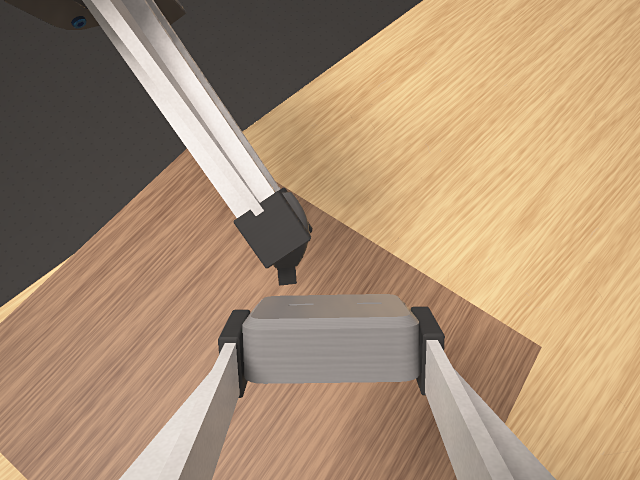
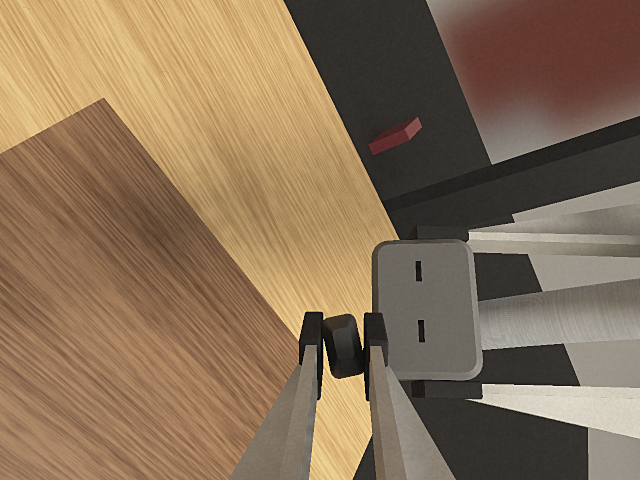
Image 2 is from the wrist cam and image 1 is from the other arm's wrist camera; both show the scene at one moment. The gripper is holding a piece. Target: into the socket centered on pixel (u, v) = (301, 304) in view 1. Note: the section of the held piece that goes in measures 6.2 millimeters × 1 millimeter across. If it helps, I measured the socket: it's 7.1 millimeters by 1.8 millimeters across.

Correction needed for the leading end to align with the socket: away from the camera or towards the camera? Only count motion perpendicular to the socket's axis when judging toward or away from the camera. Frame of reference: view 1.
towards
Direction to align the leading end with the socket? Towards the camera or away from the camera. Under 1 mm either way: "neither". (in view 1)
towards
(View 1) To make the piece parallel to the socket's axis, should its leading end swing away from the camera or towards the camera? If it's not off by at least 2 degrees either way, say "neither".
towards
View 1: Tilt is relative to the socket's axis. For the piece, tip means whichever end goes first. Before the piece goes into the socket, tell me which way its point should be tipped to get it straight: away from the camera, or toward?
Toward
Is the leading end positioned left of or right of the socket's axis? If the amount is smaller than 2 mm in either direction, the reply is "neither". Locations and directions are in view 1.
left
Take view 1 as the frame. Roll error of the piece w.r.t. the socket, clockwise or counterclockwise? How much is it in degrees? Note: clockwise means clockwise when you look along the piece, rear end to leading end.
13 degrees counterclockwise
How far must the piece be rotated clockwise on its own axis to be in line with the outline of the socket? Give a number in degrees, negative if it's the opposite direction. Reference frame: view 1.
13
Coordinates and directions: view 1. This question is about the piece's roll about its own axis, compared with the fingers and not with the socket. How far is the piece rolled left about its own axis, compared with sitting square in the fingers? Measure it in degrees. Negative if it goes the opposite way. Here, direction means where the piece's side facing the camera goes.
-13
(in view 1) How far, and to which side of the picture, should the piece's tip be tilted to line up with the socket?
3° to the left
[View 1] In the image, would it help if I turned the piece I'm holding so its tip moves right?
No
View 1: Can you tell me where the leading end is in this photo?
(287, 284)
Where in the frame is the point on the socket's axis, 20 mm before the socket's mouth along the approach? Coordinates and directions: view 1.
(299, 235)
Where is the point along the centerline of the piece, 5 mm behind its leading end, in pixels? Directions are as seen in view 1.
(286, 270)
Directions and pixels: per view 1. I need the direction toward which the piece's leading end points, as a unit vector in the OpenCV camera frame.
[0.07, 0.98, 0.17]
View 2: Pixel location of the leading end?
(343, 349)
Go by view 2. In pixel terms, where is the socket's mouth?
(421, 330)
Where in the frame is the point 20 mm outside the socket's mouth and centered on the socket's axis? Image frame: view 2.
(426, 321)
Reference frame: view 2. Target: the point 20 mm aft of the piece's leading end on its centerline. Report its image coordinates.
(343, 345)
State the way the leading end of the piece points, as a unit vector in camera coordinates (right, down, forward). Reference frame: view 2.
[0.05, 0.28, 0.96]
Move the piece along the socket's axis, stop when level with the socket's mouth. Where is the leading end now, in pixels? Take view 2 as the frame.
(343, 349)
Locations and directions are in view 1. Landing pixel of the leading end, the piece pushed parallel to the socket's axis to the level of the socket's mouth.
(287, 289)
